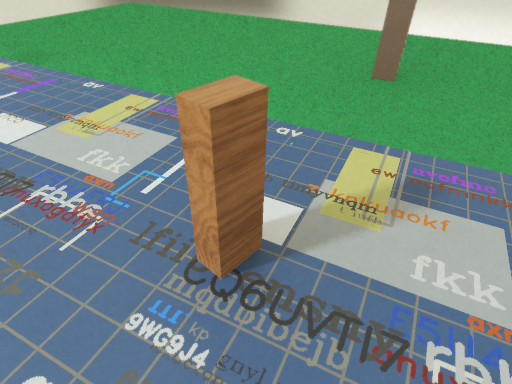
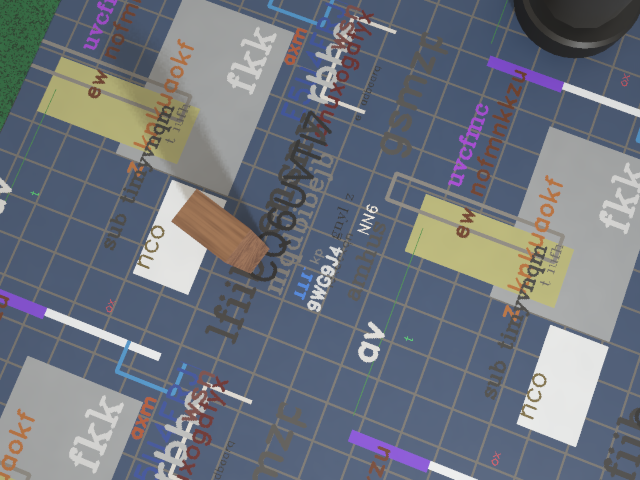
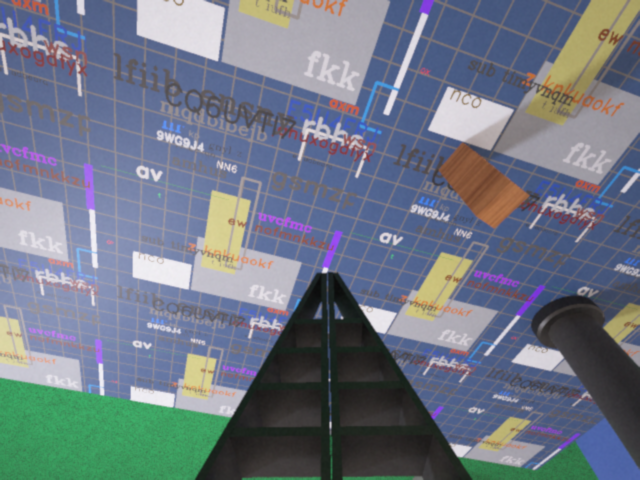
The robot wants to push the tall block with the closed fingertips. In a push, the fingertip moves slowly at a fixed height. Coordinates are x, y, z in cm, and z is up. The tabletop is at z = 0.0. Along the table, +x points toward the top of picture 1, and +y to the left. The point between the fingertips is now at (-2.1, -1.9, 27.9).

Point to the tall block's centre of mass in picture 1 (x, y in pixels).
(227, 186)
